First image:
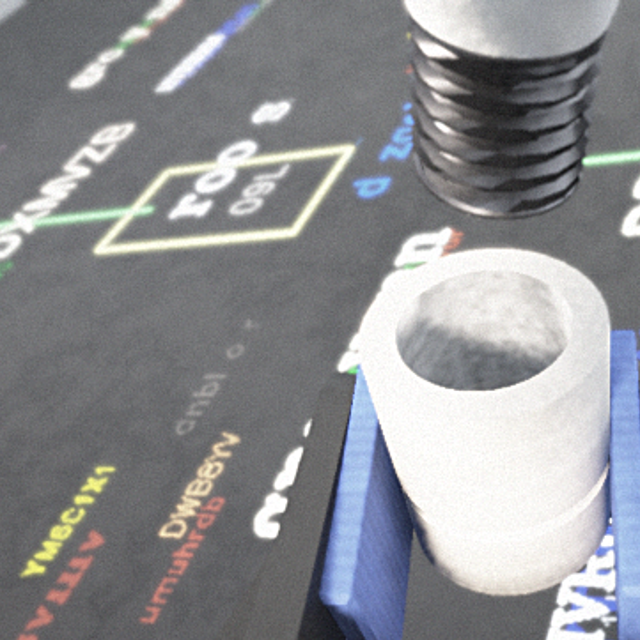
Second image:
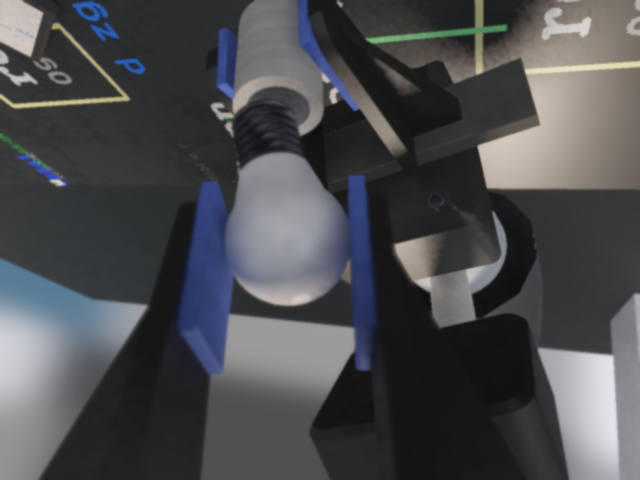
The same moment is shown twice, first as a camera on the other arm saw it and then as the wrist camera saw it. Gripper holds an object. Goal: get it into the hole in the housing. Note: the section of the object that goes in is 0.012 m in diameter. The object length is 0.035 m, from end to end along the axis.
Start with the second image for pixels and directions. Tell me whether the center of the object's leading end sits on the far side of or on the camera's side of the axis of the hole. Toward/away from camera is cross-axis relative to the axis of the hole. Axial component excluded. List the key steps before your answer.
The second image: leading end at (263, 120), hole at (278, 109)
The first image: leading end at (498, 167), hole at (483, 326)
Let g be the gap along the axis, d the offset away from the second image's camera, and s the offset to the right in the second image
s ≈ -2.7 mm
In the second image it looks 2.1 mm out along the axis: 0.74 g + 0.67 d + 0.01 s = 2.1
In the first image it looks 10.8 mm out along the axis: 0.74 g - 0.46 d - 0.48 s = 10.8
Solving: g = 8.8 mm, d = -6.5 mm
Answer: camera's side
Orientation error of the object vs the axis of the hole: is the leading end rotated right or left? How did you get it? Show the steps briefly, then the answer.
Leading end at (263, 120)
30 mm back along its center line: (294, 271)
If it were straight, that would be at (256, 275)
The difference has a component of 38.0 px right
At about 6.6 px/mm, that's 38.0 / 6.6 = 5.8 mm
Its back end leans asin(5.8 / 30) = 11° that way, so its leading end points left
Answer: left
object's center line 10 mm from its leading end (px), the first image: (507, 30)
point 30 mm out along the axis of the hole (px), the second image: (274, 243)
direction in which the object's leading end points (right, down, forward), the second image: [-0.21, -0.87, 0.44]
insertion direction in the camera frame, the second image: [-0.02, -0.89, 0.45]
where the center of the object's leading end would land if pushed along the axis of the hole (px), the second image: (265, 85)
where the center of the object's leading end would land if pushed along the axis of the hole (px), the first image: (509, 265)
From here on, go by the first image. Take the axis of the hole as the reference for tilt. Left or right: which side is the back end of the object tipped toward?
Right
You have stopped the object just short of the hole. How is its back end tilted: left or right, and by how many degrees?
Right, 9°
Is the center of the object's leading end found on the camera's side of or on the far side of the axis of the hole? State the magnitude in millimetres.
far side, 6.5 mm
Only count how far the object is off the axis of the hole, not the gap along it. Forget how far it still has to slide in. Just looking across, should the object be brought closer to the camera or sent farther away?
closer
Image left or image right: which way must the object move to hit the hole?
Image left
